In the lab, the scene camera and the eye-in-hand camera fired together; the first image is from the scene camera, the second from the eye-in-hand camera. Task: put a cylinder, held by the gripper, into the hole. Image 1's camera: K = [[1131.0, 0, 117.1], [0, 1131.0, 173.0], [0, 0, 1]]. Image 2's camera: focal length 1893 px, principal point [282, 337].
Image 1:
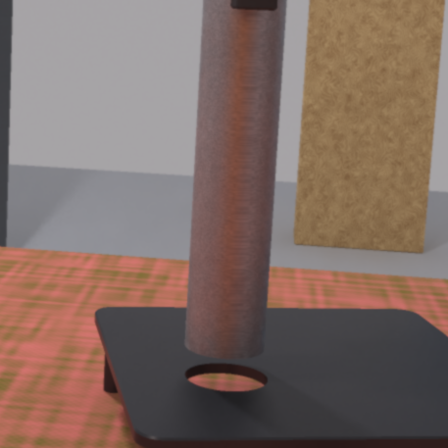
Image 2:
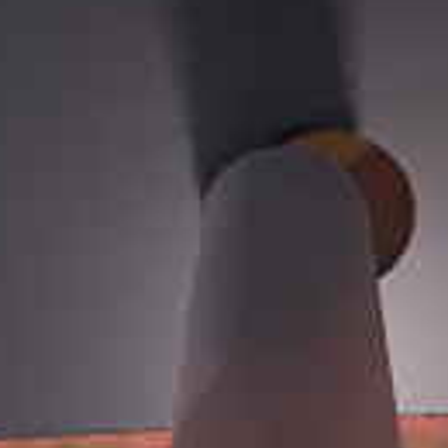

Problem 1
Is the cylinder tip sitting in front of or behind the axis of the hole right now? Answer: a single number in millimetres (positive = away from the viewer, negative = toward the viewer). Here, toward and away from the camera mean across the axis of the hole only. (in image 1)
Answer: 4.8
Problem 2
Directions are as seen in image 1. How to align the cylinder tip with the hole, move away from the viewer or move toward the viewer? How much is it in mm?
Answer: Toward, 4.8 mm
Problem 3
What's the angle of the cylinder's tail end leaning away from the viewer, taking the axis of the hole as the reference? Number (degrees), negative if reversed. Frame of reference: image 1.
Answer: 0
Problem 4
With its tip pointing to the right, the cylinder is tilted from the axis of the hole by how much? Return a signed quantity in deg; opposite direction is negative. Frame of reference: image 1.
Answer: 0
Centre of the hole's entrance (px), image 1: [226, 376]
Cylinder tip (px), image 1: [224, 346]
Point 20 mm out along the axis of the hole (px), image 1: [231, 286]
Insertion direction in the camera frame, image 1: [-0.04, 0.99, 0.16]
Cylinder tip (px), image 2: [284, 228]
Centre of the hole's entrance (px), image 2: [330, 214]
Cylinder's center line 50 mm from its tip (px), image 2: [285, 416]
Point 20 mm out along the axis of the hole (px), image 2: [335, 274]
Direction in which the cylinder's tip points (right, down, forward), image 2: [0.00, -0.35, 0.94]
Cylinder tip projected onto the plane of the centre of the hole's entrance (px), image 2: [284, 213]
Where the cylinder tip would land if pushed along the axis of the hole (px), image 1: [223, 369]
